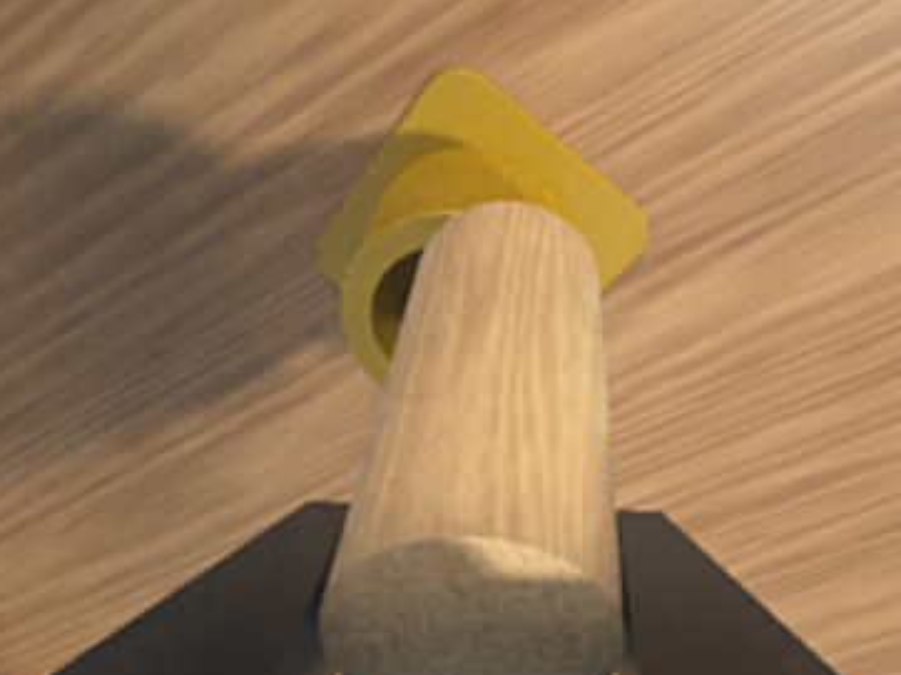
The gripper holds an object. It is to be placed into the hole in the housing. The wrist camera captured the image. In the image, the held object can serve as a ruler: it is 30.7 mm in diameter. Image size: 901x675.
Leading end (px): (508, 287)
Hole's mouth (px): (456, 324)
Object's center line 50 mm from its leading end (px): (488, 485)
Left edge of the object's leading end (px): (419, 269)
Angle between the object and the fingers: 0 deg
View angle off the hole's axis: 32 deg
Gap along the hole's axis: 10.6 mm
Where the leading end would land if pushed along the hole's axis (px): (513, 259)
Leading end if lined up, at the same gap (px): (449, 354)
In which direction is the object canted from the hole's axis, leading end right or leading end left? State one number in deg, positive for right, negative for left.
-1
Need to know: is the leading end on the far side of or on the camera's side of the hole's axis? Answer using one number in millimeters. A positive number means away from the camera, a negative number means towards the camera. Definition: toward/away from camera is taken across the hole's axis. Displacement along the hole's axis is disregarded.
-15.7
